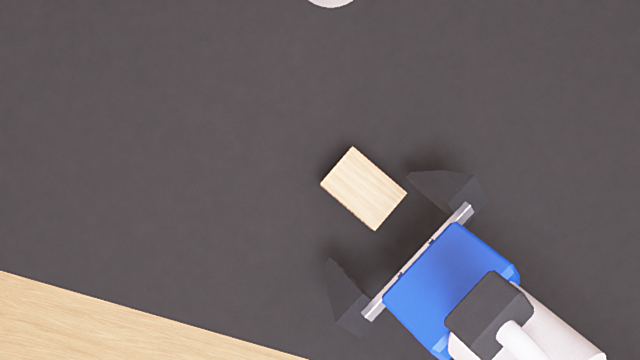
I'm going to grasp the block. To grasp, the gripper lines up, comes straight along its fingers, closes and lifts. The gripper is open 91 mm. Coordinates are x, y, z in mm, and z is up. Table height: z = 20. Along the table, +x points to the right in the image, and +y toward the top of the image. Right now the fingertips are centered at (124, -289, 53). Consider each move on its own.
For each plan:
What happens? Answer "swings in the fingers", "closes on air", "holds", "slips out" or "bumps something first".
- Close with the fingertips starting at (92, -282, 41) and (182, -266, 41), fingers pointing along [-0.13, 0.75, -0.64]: slips out
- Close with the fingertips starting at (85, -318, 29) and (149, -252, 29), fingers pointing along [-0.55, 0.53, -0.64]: holds
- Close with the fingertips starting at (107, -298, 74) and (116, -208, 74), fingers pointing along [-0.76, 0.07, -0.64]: closes on air
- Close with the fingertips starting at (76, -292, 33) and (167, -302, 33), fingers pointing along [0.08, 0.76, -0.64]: slips out
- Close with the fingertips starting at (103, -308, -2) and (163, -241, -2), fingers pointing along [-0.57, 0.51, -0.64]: bumps something first
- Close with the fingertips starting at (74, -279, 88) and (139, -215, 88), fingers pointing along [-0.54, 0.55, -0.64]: closes on air
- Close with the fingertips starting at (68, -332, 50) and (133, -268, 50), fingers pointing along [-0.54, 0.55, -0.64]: bumps something first
